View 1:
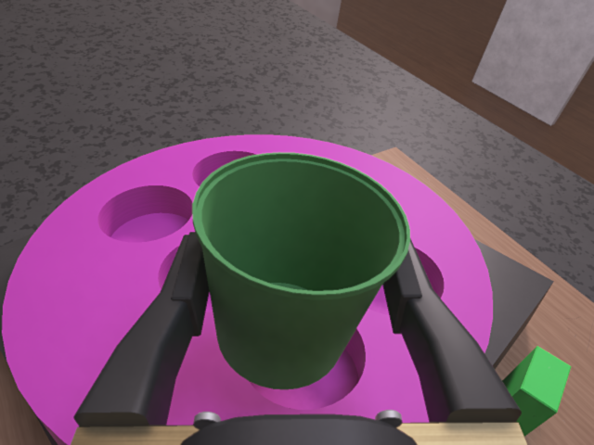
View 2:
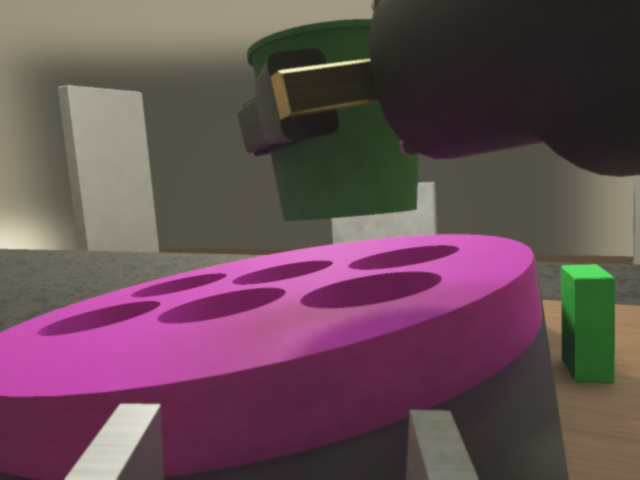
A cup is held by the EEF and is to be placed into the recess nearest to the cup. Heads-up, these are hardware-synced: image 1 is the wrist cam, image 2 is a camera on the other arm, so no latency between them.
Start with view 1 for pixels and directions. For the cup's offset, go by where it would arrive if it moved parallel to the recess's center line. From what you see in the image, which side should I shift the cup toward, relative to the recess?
The right
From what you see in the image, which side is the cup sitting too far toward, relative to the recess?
The left
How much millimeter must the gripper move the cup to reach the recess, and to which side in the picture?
9.3 mm to the right
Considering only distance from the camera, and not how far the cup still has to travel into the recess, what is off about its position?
It is too close to the camera
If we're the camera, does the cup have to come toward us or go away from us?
away from us
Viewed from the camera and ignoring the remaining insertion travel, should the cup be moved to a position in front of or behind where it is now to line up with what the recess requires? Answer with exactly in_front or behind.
behind
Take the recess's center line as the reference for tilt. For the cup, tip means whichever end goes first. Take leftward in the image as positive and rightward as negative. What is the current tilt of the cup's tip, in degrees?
6°
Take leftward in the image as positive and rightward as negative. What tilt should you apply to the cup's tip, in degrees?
-6°
